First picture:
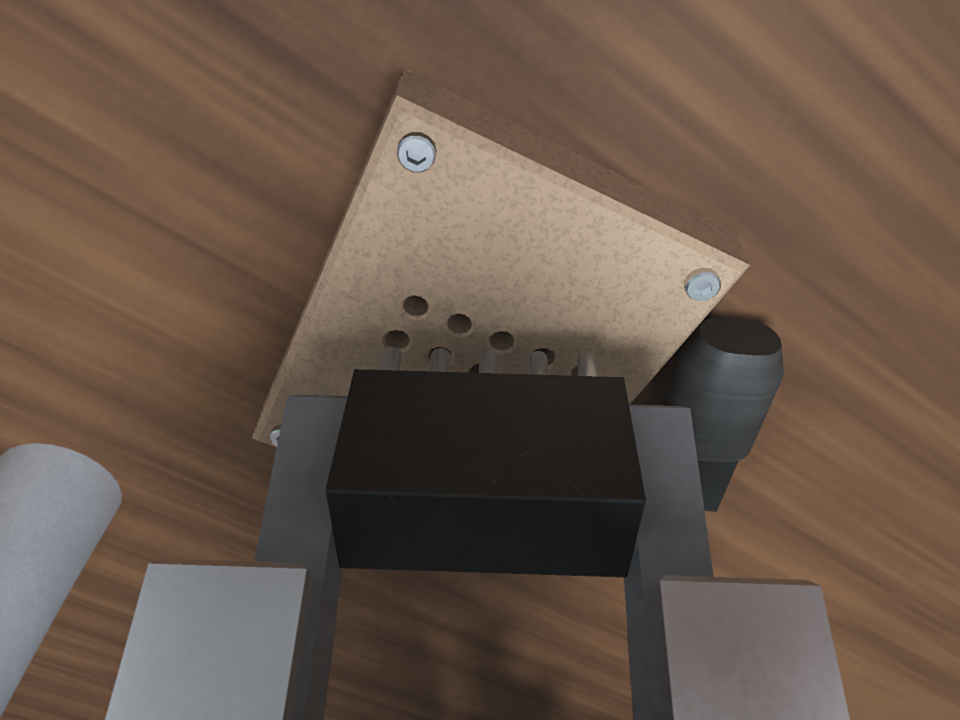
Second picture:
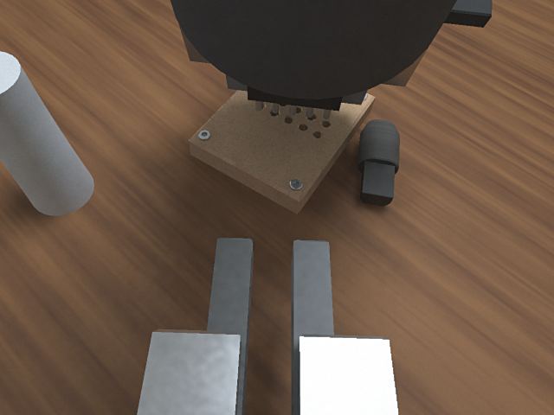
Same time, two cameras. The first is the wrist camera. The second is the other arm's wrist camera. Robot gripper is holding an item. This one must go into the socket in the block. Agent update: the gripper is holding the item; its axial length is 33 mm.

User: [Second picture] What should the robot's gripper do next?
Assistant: Roll the item 25° clockwise, as seen from its tail end. Then slide it straight in.
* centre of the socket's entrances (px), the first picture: [491, 358]
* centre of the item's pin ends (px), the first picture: [488, 375]
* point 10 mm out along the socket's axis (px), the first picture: [490, 398]
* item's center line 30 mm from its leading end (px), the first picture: [484, 518]
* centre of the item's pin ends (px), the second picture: [293, 106]
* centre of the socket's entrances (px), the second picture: [292, 114]
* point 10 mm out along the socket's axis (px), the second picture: [294, 98]
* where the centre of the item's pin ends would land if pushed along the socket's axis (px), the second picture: [292, 113]
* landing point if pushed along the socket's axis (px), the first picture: [489, 357]
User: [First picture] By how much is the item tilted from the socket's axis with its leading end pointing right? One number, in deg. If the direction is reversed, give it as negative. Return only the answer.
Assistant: 0
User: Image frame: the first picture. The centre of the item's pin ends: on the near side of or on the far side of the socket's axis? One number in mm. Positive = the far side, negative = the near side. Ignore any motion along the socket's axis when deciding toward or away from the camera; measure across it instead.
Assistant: -0.3
